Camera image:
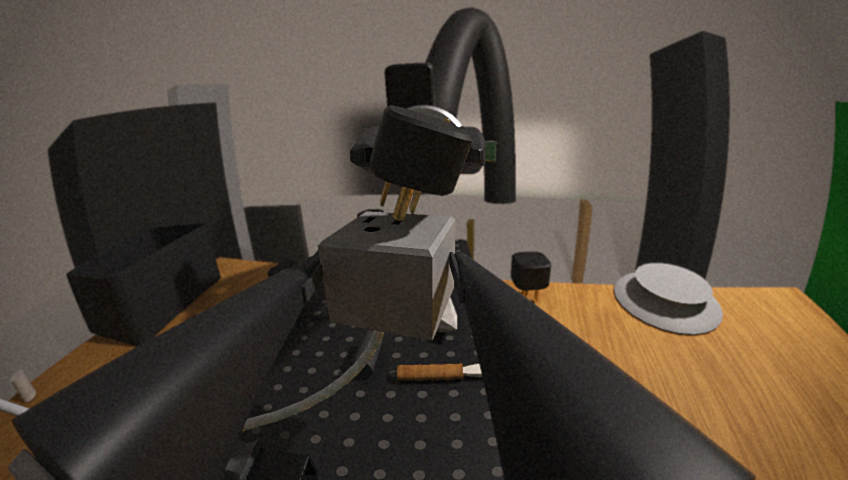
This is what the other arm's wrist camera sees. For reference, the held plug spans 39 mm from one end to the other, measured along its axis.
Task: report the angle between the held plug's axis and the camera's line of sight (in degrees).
68°

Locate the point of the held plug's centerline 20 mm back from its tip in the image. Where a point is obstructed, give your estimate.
(412, 165)

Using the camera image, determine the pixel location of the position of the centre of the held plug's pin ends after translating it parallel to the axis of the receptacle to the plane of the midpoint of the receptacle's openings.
(397, 222)

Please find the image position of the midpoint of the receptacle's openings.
(378, 224)

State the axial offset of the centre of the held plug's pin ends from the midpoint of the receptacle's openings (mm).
4.0 mm

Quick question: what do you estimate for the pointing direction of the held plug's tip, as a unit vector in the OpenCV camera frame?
[-0.31, 0.84, 0.45]

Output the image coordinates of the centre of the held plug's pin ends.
(397, 212)

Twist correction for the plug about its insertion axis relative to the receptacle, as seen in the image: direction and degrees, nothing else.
clockwise 24°

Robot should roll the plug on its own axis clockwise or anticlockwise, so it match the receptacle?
clockwise

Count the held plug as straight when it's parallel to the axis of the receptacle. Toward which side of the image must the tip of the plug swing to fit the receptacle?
Right

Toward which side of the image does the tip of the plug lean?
Left

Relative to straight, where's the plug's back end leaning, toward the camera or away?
It's leaning toward the camera.

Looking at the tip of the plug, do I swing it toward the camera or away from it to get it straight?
Toward
